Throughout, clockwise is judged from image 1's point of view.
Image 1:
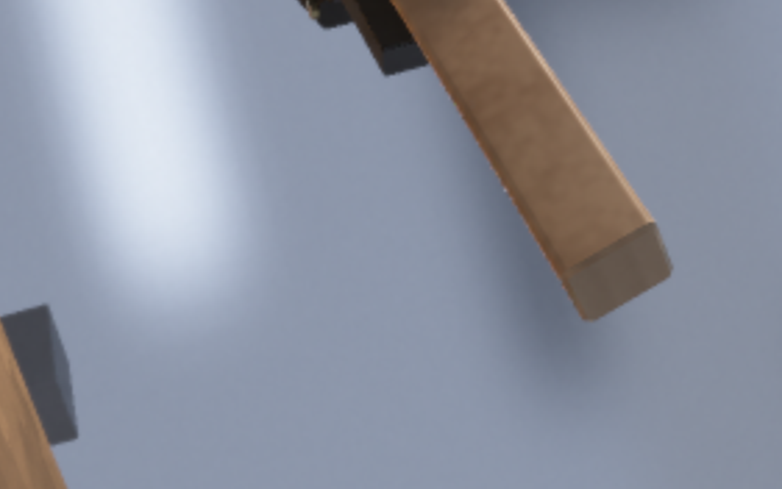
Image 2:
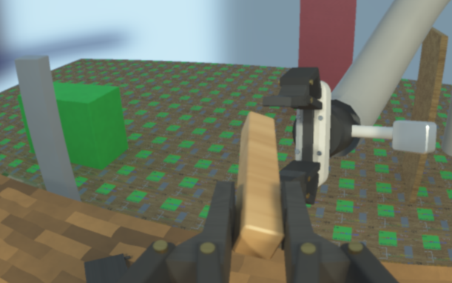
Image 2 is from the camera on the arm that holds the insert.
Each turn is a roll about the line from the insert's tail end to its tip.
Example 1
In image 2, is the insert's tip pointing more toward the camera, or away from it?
Away

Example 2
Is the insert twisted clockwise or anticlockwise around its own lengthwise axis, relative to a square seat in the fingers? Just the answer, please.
Anticlockwise
